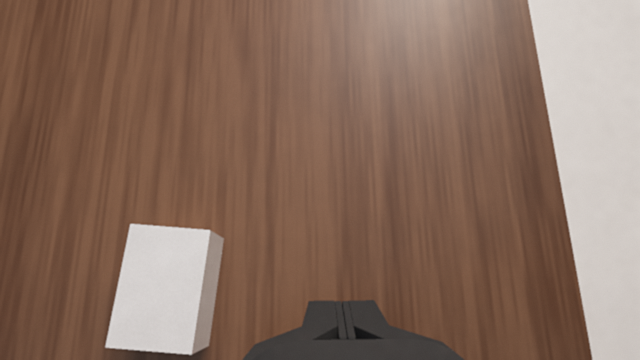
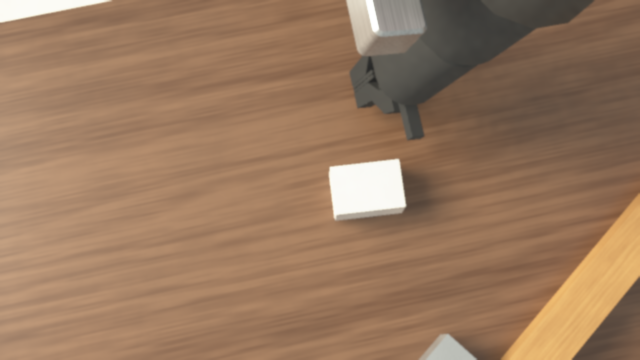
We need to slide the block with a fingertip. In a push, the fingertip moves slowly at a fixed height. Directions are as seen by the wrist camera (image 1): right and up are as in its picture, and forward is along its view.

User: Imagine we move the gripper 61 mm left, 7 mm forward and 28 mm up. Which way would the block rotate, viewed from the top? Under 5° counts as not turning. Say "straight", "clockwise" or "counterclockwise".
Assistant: counterclockwise
